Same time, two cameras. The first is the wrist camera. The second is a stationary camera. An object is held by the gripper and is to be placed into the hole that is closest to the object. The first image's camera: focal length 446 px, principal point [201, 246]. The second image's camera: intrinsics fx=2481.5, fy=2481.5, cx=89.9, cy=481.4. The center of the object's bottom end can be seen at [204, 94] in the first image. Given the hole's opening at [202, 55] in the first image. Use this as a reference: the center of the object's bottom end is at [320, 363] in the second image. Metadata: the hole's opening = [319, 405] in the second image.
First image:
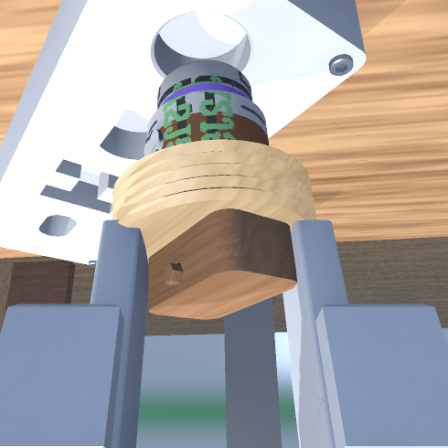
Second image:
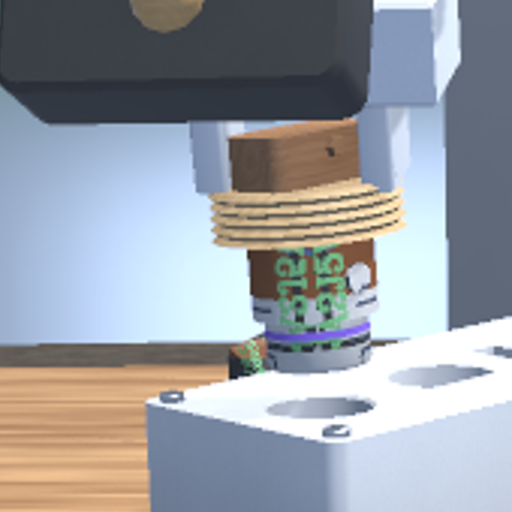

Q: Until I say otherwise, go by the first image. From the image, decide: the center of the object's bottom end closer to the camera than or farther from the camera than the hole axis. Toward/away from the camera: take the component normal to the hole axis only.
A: Farther

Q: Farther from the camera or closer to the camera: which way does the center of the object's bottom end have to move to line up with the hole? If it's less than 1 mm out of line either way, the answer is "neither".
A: Closer

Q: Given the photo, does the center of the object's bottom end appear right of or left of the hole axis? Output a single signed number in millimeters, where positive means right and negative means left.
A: 0.4
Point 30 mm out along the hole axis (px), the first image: [202, 157]
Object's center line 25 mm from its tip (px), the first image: [210, 181]
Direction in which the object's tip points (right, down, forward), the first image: [-0.05, -0.92, 0.39]
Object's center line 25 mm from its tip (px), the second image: [311, 253]
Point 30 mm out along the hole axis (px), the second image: [315, 272]
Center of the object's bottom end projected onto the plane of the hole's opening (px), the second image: [321, 401]
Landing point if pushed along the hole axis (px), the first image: [204, 67]
